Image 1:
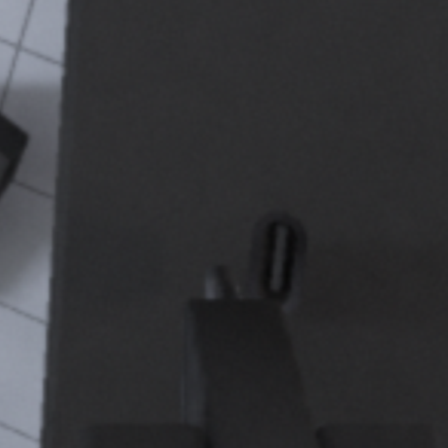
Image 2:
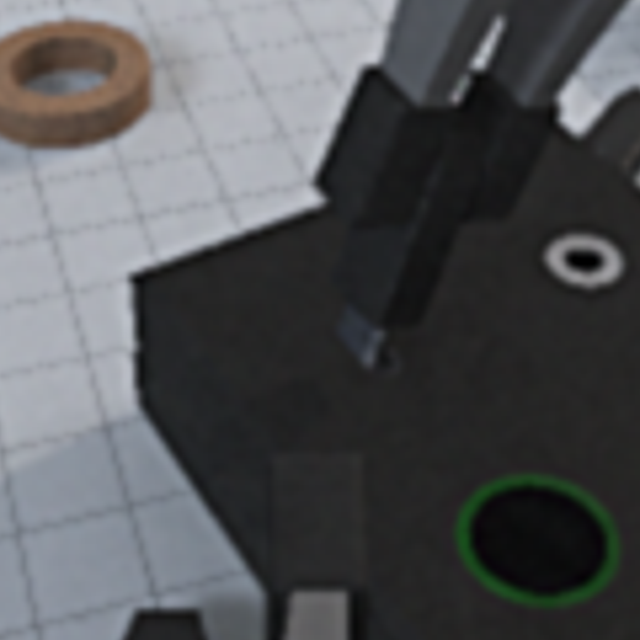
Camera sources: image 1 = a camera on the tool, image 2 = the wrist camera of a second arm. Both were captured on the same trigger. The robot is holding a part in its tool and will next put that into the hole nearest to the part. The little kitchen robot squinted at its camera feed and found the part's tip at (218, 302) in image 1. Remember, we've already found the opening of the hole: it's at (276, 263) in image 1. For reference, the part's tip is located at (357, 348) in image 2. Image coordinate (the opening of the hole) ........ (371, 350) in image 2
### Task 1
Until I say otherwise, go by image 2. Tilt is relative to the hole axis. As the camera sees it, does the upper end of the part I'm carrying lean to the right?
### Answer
Yes

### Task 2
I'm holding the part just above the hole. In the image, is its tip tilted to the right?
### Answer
No

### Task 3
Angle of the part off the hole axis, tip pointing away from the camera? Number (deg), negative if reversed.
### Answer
-12

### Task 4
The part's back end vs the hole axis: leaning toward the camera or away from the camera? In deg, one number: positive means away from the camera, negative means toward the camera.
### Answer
12

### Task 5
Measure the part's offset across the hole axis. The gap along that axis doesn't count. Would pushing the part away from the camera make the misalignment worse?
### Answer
No

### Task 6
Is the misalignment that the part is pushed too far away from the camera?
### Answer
No

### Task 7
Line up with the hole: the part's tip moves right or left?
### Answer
Right

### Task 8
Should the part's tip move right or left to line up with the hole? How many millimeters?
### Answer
Right, 1.9 mm
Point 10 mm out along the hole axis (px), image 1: (251, 325)
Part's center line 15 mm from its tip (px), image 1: (241, 409)
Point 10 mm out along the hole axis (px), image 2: (373, 294)
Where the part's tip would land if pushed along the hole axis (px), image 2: (356, 372)
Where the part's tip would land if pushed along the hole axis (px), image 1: (230, 277)

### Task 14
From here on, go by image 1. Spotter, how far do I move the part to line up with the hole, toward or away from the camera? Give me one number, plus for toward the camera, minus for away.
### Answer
+3.4 mm
